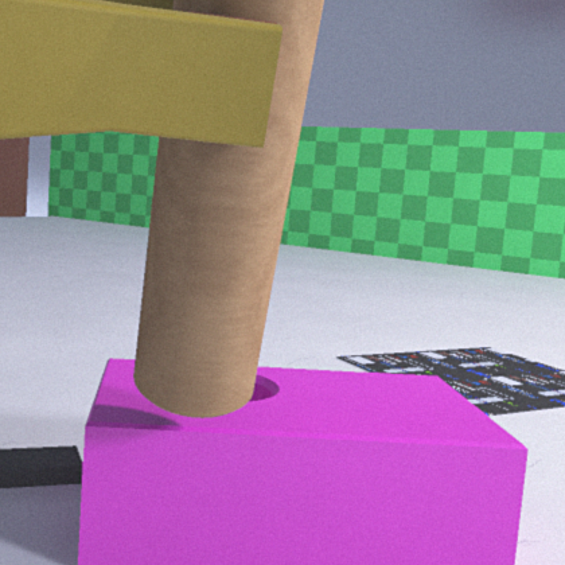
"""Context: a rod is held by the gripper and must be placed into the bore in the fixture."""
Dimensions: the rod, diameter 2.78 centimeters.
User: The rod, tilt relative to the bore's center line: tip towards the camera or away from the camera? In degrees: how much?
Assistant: away, 16°
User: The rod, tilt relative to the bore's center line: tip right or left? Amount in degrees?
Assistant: left, 4°
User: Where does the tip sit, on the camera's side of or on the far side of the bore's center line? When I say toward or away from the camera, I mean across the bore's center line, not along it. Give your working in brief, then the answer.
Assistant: Tip at (192, 385), bore at (221, 383)
Gap along the axis ≈ 10.4 mm
Pushed straight in, it lands at (189, 428)
Its miss has a component of 46.9 px towards the camera
Scale that way ≈ 1.21 px/mm
Offset = 46.9 / 1.21 = 38.8 mm
Answer: camera's side
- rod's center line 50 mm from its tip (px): (222, 180)
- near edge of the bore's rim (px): (221, 399)
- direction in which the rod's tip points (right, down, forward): [-0.12, 0.92, 0.38]
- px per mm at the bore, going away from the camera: 1.0
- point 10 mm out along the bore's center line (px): (224, 349)
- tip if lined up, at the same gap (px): (224, 348)
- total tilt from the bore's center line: 17°
